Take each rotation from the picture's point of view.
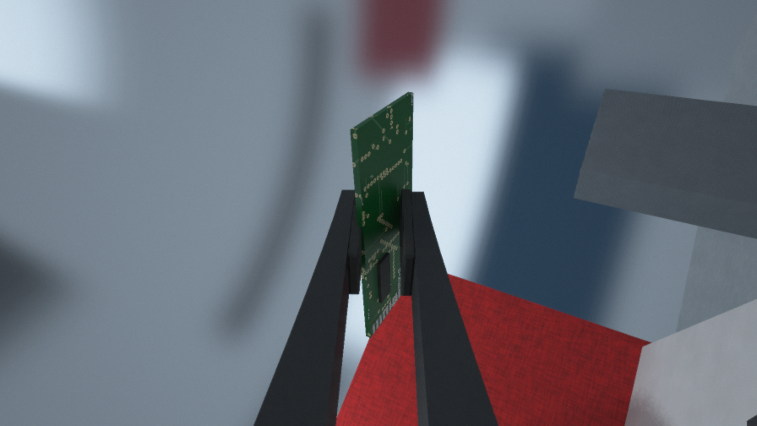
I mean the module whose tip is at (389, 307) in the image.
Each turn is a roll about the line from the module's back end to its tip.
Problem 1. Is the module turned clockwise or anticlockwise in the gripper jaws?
Clockwise
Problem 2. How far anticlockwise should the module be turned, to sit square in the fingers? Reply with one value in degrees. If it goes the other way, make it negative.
28
